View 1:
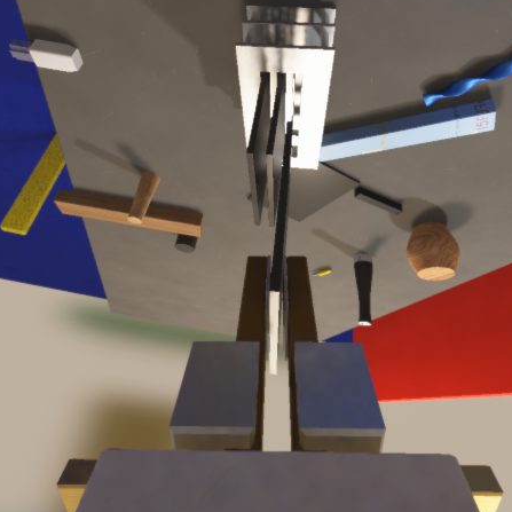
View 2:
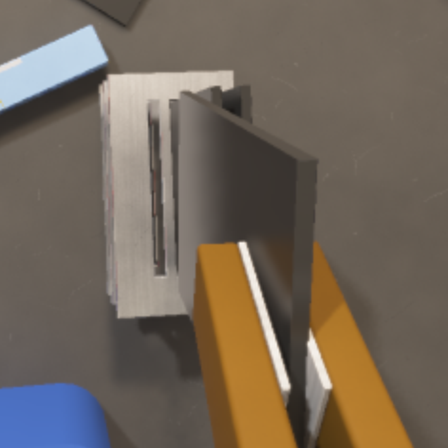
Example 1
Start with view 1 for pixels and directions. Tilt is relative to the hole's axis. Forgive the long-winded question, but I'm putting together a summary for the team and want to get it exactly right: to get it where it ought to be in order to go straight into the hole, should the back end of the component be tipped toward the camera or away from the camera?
Away
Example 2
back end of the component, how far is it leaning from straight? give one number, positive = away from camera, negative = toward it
-12°
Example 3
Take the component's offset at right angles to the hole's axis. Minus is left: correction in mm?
1.3 mm
